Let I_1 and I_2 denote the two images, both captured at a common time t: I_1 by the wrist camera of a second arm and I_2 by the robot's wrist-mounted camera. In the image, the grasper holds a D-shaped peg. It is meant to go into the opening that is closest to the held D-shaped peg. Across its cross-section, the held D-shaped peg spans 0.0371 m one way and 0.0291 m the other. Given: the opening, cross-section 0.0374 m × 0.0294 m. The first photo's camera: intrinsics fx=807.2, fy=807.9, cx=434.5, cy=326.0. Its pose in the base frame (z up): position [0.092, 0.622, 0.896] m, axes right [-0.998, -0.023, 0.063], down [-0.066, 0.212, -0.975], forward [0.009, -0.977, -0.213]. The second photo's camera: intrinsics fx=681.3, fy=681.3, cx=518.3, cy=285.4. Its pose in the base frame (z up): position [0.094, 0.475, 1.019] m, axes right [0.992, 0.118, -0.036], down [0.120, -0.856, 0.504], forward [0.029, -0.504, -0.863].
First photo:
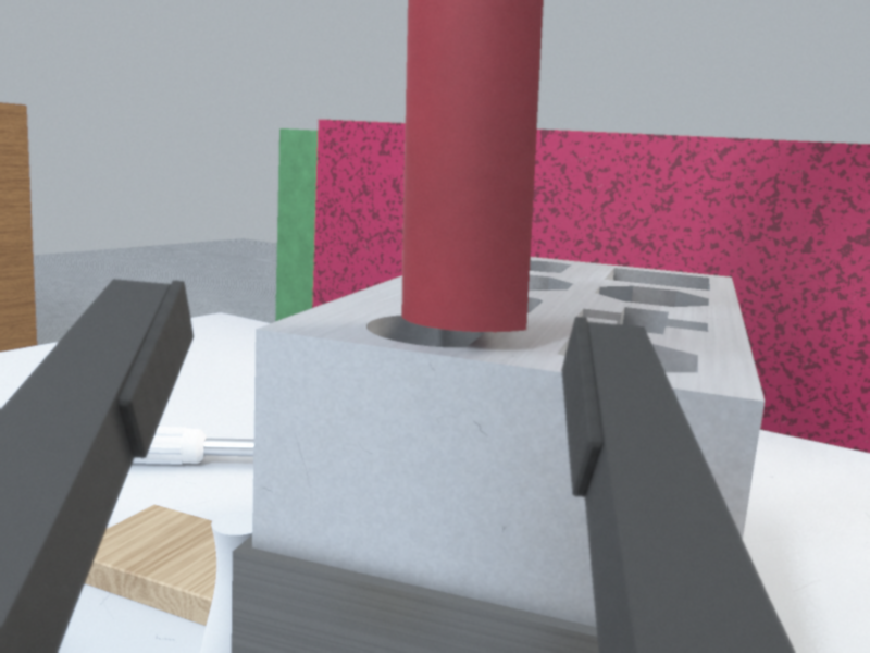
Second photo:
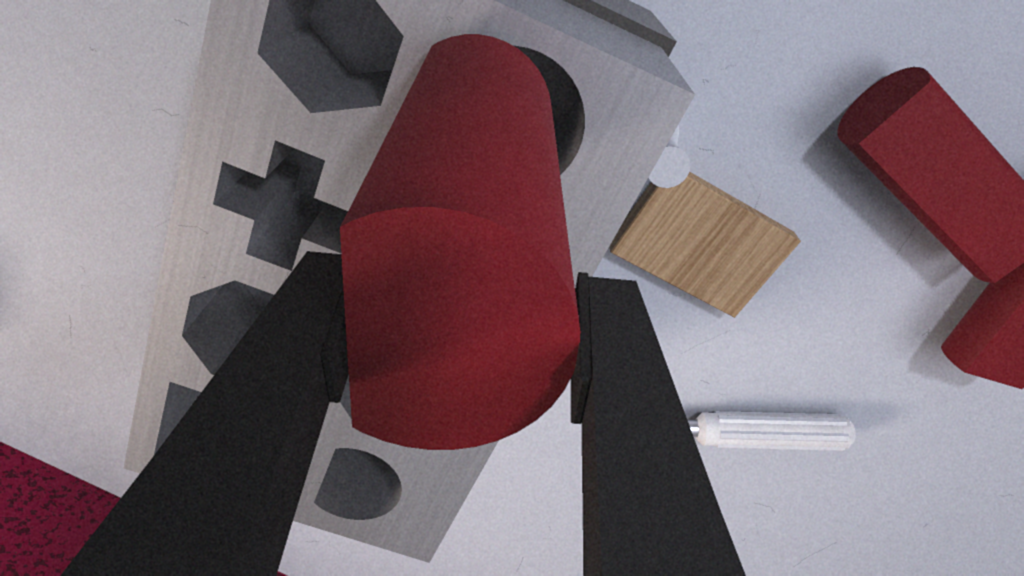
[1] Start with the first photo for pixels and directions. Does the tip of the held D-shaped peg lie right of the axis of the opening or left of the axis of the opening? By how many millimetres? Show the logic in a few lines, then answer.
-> Tip at (476, 316), opening at (440, 329)
Gap along the axis ≈ 4.4 mm
Pushed straight in, it lands at (475, 334)
Its miss has a component of 34.7 px right
Scale that way ≈ 4.01 px/mm
Offset = 34.7 / 4.01 = 8.7 mm
Answer: Right, 8.7 mm
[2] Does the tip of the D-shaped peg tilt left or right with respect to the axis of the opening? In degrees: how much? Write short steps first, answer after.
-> Tip at (476, 316)
50 mm back along its center line: (484, 107)
If it were straight, that would be at (492, 107)
The difference has a component of 7.6 px left
At about 4.27 px/mm, that's 7.6 / 4.27 = 1.8 mm
Its tail end leans asin(1.8 / 50) = 2° that way, so its tip points right
Answer: Right, 2 deg
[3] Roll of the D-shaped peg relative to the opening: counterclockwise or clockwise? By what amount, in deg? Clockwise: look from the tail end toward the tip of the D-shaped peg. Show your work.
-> Across its tip, its midline runs from (417, 315) to (535, 318)
Matched to the opening, that would run from (420, 312) to (534, 321)
So it's rolled about 19° counterclockwise
Answer: Counterclockwise, 19 deg
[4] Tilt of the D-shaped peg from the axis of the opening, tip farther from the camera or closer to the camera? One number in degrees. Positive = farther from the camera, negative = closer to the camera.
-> -1
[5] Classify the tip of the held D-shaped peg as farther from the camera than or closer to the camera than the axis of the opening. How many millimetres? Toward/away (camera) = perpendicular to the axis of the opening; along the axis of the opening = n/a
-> Closer, 2.3 mm
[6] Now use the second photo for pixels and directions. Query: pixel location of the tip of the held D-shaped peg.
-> (474, 114)
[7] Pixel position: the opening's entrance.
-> (509, 123)
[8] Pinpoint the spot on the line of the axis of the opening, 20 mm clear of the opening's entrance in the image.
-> (505, 150)
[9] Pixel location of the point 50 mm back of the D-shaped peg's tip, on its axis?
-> (458, 200)
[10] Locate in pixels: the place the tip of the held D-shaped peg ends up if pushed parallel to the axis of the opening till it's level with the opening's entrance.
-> (476, 109)
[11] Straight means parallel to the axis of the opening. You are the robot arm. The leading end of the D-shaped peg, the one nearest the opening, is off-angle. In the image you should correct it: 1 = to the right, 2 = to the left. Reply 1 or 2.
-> 1
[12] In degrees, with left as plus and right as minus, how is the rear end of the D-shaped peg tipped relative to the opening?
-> -2°
